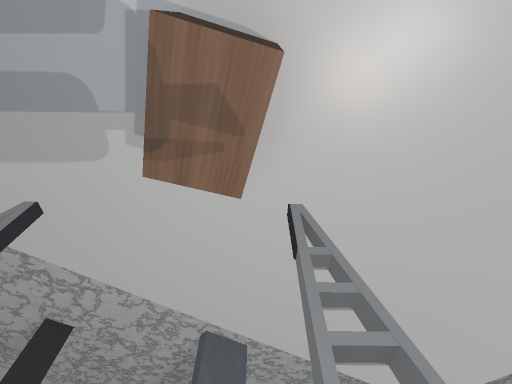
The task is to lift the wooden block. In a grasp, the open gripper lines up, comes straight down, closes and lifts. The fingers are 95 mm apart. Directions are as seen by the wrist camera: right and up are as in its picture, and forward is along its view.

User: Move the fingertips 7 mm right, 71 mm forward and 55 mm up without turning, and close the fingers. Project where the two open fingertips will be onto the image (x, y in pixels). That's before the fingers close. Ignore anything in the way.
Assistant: (140, 117) and (284, 118)

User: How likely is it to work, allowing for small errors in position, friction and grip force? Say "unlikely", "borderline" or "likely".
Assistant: likely

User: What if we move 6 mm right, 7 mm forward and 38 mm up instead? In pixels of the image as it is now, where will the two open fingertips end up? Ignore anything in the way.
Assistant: (67, 113) and (299, 115)

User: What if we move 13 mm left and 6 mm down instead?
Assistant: (7, 223) and (254, 225)

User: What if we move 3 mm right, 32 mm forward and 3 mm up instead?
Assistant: (98, 197) and (286, 199)

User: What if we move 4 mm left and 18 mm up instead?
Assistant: (31, 160) and (278, 162)

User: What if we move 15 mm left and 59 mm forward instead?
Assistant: (95, 201) and (250, 203)

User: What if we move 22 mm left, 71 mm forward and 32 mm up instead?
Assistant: (95, 152) and (240, 153)

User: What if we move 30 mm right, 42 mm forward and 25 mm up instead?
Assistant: (159, 156) and (333, 157)
